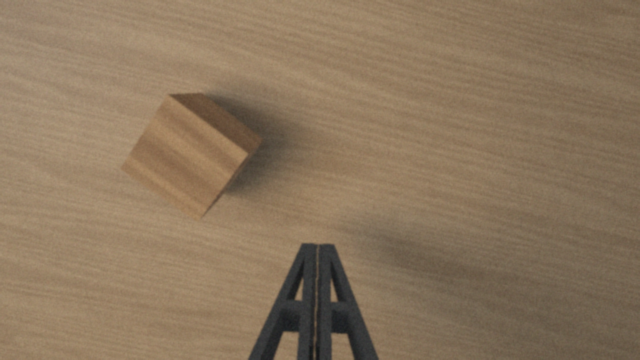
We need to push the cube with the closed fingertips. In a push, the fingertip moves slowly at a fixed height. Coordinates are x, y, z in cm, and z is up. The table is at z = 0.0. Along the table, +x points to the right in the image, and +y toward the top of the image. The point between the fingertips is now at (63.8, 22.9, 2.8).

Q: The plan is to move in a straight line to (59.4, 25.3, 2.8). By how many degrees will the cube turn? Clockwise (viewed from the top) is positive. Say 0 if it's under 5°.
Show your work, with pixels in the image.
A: The push goes from (317, 250) to (195, 188).
In the image, it goes mostly left.
The center of mass is at (199, 152). Projected to the push's height, it's at (188, 159).
The push's line passes below the center of mass.
Pushing left, below the center of mass, turns it clockwise.
Answer: 26

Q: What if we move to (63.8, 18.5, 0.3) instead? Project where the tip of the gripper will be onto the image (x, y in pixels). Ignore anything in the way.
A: (318, 308)

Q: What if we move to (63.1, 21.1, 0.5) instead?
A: (302, 263)

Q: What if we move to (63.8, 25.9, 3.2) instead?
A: (317, 177)

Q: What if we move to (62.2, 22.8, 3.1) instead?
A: (273, 255)
